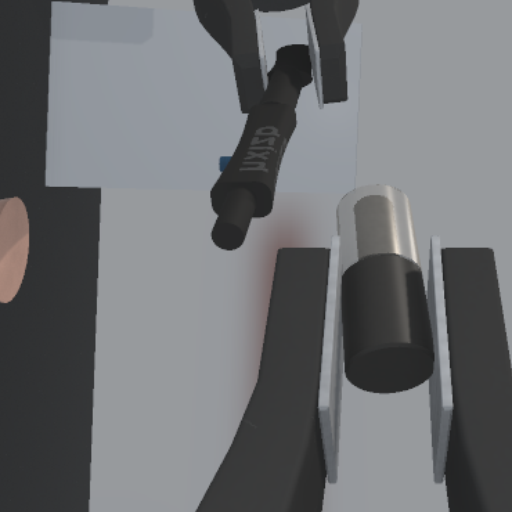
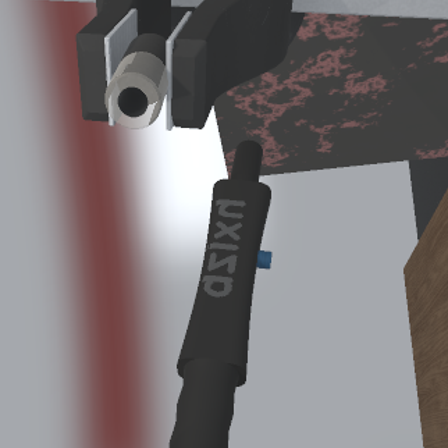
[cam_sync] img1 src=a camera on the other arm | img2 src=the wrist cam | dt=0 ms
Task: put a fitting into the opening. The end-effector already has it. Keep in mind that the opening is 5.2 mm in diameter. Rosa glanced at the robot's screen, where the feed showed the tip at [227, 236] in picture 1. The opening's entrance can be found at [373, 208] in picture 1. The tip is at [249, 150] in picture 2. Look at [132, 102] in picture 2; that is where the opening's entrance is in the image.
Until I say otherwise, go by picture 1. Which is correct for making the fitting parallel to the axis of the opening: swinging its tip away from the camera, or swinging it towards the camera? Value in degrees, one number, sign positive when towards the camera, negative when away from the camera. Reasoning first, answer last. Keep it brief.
Tip at [227, 236]
50 mm back along its center line: [276, 110]
If it were straight, that would be at [248, 44]
The difference has a component of 58.2 px away from the camera
At about 3.99 px/mm, that's 58.2 / 3.99 = 14.6 mm
Its back end leans asin(14.6 / 50) = 17° that way, so its tip points towards the camera
Answer: -17

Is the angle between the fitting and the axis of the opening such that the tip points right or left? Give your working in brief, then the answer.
Tip at [227, 236]
50 mm back along its center line: [276, 110]
If it were straight, that would be at [248, 44]
The difference has a component of 25.8 px right
At about 4.96 px/mm, that's 25.8 / 4.96 = 5.2 mm
Its back end leans asin(5.2 / 50) = 6° that way, so its tip points left
Answer: Left

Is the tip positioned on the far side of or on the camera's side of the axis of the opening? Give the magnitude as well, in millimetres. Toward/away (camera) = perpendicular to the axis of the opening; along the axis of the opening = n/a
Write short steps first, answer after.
Picture 1: tip at [227, 236], opening at [373, 208]
Picture 2: tip at [249, 150], opening at [132, 102]
Let g be the gap along the axis, d the offset away from picture 1's camera, and s the offset to the right in picture 1
s ≈ -20.0 mm
In picture 1 it looks -1.6 mm out along the axis: 0.73 g - 0.67 d - 0.1 s = -1.6
In picture 2 it looks -1.0 mm out along the axis: 0.38 g + 0.81 d + 0.44 s = -1.0
Solving: g = 2.7 mm, d = 8.3 mm
Answer: Far side, 8.3 mm

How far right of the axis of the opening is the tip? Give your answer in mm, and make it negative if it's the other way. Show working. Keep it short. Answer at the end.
Tip at [227, 236], opening at [373, 208]
Gap along the axis ≈ 2.8 mm
Pushed straight in, it lands at [226, 251]
Its miss has a component of 147.3 px left
Scale that way ≈ 7.35 px/mm
Offset = 147.3 / 7.35 = 20.0 mm
Answer: -20.0

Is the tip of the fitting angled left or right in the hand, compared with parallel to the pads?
Left
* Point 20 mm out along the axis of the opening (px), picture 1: [363, 115]
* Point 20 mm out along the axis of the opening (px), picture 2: [112, 150]
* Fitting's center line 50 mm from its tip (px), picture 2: [206, 404]
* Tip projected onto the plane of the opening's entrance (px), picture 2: [249, 143]

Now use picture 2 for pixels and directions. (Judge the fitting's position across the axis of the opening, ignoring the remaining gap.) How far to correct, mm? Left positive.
21.6 mm

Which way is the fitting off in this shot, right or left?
It's off to the right.
